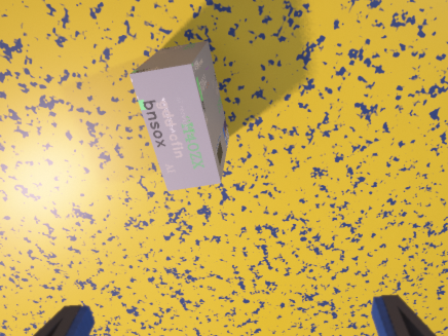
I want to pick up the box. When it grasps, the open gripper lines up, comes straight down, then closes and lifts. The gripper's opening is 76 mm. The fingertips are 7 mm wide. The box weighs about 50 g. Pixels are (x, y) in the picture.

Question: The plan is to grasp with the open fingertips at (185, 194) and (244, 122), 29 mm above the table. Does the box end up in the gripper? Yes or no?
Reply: No
